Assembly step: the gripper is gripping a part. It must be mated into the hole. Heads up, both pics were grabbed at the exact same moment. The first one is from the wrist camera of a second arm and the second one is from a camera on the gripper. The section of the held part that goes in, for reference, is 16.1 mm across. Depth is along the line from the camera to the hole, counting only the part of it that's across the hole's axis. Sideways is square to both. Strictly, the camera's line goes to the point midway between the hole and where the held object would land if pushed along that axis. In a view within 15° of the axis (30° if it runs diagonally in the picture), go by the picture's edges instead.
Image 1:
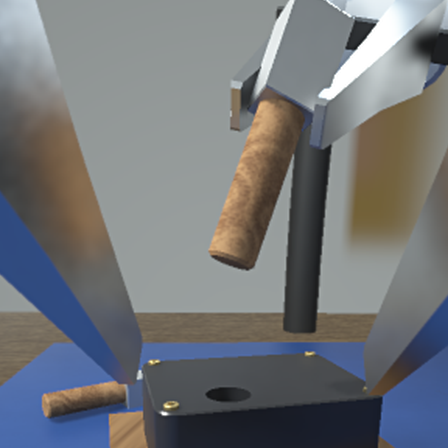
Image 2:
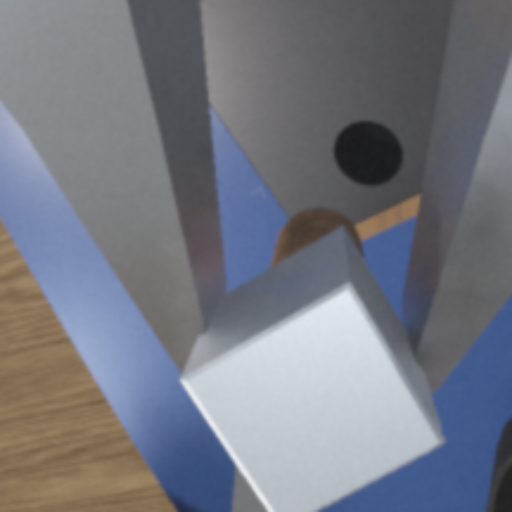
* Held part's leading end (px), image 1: [230, 262]
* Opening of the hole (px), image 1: [228, 394]
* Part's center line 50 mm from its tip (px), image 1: [279, 120]
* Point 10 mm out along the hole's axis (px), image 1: [228, 367]
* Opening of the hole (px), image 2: [368, 153]
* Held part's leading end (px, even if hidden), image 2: [318, 248]
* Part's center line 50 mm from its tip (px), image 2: [316, 320]
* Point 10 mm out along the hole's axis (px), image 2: [359, 171]
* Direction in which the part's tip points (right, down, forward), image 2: [0.02, -0.26, 0.96]
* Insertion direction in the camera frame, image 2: [0.26, -0.53, 0.81]
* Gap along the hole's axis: 46.1 mm
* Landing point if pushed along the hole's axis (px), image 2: [367, 153]
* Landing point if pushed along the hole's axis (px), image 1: [228, 394]
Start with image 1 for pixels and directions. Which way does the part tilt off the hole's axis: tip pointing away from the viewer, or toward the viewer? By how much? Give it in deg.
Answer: Toward, 13°
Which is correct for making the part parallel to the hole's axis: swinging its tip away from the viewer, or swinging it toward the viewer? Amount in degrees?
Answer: Away, 13°
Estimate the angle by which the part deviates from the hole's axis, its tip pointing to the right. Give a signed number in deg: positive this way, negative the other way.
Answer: -18
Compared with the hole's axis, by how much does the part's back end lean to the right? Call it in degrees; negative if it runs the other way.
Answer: +18
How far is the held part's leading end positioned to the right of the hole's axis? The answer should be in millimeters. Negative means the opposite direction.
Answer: 0.0
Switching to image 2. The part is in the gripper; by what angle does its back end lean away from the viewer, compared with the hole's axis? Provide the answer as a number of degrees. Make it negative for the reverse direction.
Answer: -22
